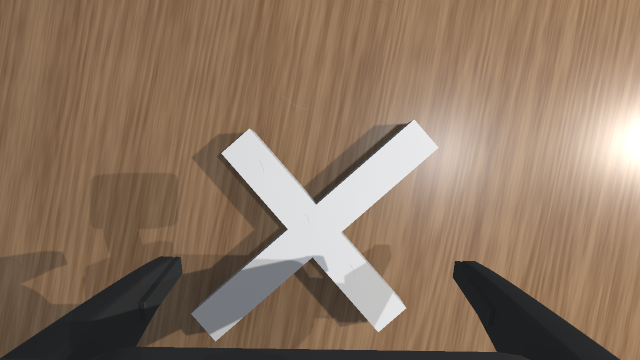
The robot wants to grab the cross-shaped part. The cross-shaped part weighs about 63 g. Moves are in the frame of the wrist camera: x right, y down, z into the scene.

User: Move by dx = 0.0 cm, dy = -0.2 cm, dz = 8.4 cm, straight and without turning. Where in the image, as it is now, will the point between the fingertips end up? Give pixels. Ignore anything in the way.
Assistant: [318, 230]

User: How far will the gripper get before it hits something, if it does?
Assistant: About 5.6 cm

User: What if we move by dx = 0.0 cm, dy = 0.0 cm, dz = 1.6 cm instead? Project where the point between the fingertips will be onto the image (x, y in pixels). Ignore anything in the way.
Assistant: [318, 257]

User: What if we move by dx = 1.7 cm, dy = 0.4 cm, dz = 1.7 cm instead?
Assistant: [357, 267]
